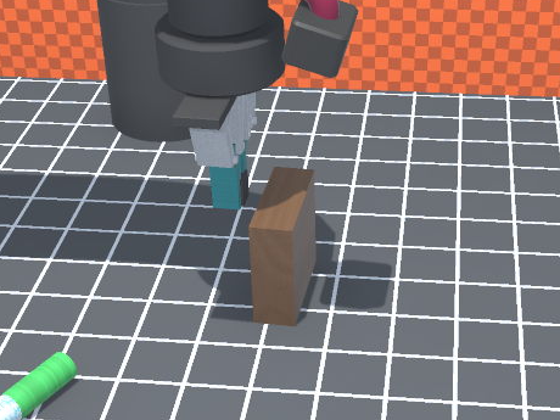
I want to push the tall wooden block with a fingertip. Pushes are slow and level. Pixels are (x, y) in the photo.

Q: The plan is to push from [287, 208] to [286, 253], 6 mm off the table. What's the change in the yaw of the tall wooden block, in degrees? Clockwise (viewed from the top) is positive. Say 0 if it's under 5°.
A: 0
